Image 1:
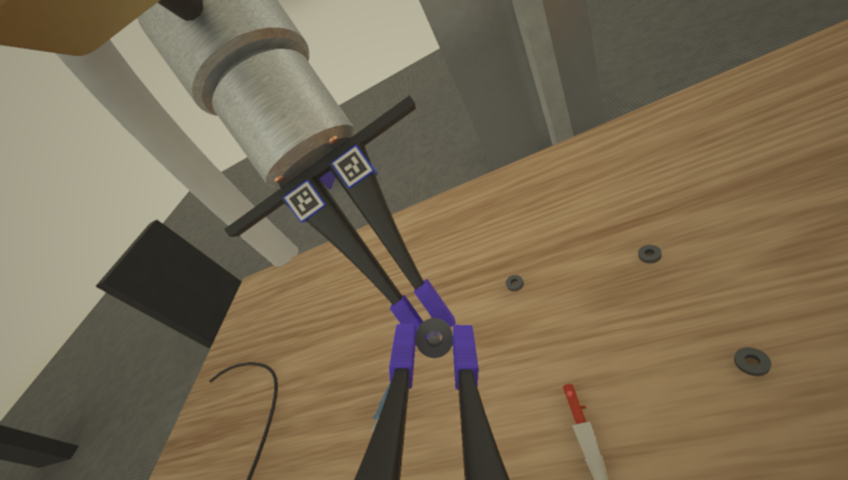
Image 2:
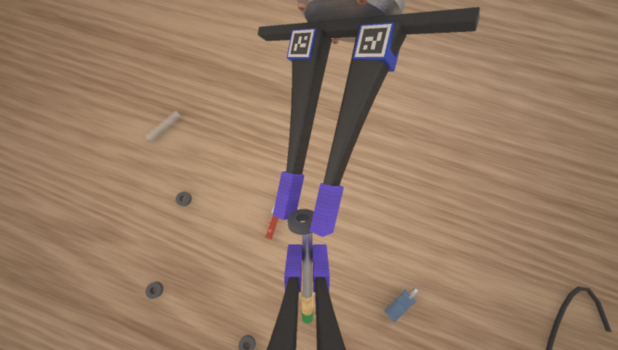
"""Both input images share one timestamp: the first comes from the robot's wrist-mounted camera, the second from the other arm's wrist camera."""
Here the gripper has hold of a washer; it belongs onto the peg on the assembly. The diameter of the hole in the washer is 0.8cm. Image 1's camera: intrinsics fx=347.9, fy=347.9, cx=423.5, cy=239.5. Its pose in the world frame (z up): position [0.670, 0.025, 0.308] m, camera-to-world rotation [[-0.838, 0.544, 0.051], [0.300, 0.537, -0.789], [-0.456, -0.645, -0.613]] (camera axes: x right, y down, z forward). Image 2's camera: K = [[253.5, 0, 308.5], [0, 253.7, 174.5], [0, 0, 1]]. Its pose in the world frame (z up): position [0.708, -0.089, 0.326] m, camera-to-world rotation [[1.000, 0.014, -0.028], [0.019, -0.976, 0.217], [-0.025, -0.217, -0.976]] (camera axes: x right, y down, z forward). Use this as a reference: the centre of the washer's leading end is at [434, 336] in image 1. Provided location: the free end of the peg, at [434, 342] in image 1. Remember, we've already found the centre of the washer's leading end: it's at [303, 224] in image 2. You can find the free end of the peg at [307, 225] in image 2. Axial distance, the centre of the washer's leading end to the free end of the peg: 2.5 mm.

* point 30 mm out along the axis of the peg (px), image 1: [432, 365]
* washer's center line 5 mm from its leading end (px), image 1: [434, 338]
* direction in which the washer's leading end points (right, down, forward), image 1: [0.04, 0.03, 1.00]
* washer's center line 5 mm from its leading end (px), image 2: [302, 218]
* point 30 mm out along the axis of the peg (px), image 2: [307, 182]
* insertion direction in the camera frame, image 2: [0.00, 0.90, 0.44]
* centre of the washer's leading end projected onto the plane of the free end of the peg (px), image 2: [303, 228]
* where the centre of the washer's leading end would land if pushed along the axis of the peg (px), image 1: [434, 334]
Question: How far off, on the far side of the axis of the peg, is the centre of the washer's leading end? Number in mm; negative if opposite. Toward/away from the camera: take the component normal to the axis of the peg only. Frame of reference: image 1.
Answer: -4.1
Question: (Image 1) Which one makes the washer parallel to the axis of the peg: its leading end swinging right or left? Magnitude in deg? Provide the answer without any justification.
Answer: 0 degrees
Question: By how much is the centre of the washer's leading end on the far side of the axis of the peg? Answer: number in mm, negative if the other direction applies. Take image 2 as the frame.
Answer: -3.2
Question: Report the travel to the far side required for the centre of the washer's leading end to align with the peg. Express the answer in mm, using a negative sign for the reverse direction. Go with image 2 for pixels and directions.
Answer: 3.2
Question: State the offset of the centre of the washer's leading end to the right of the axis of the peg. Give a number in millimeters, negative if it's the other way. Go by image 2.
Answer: -2.5
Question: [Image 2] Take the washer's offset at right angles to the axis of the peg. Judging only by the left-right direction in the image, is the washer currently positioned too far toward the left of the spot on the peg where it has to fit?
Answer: Yes
